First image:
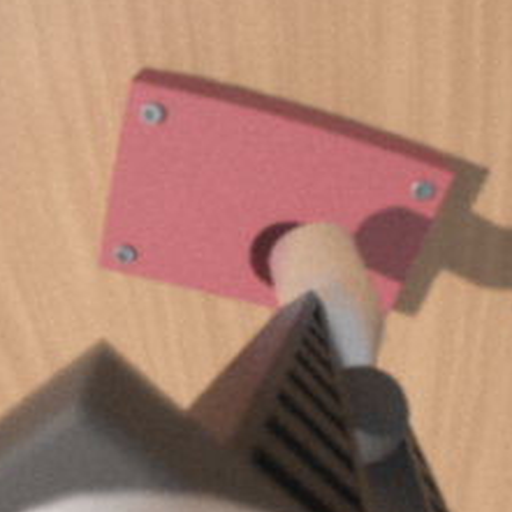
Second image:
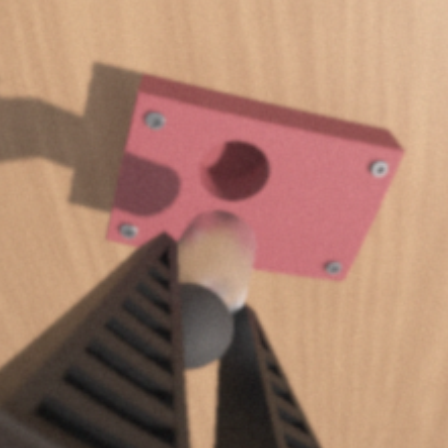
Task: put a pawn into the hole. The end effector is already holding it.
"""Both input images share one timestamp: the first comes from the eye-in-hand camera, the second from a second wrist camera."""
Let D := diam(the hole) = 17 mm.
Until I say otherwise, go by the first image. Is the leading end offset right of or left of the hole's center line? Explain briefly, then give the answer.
Leading end at (313, 255), hole at (288, 256)
Gap along the axis ≈ 15.8 mm
Pushed straight in, it lands at (310, 218)
Its miss has a component of 24.0 px right
Scale that way ≈ 4.79 px/mm
Offset = 24.0 / 4.79 = 5.0 mm
Final answer: Right

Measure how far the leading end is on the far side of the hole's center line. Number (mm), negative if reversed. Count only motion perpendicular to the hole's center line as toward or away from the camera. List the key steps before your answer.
The first image: leading end at (313, 255), hole at (288, 256)
The second image: leading end at (219, 243), hole at (234, 172)
Let g be the gap along the axis, d the offset away from the first image's camera, and s the offset to the right in the first image
s ≈ 5.0 mm
In the first image it looks -0.2 mm out along the axis: 0.48 g + 0.88 d - 0.04 s = -0.2
In the second image it looks 15.5 mm out along the axis: 0.51 g - 0.86 d - 0.01 s = 15.5
Solving: g = 15.9 mm, d = -8.7 mm
Final answer: -8.7

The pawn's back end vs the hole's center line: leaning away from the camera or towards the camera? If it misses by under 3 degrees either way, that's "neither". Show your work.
If it were straight, the pawn would be seen about 29° from end-on
It's seen about 45° from end-on
Its back end leans 45 - 29 = 16° away from the camera, so its leading end points towards the camera
Final answer: Away

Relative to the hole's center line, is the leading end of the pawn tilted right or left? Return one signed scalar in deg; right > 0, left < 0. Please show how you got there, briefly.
Leading end at (313, 255)
30 mm back along its center line: (353, 389)
If it were straight, that would be at (322, 357)
The difference has a component of 31.7 px right
At about 6.79 px/mm, that's 31.7 / 6.79 = 4.7 mm
Its back end leans asin(4.7 / 30) = 9° that way, so its leading end points left
Final answer: -9

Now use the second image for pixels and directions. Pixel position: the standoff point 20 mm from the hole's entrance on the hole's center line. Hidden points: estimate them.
(240, 220)

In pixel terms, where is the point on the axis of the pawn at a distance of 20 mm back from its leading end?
(202, 285)

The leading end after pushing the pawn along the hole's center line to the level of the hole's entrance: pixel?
(217, 204)

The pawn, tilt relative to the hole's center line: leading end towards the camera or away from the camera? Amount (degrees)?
15 degrees away

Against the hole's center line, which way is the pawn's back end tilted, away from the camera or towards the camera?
Towards
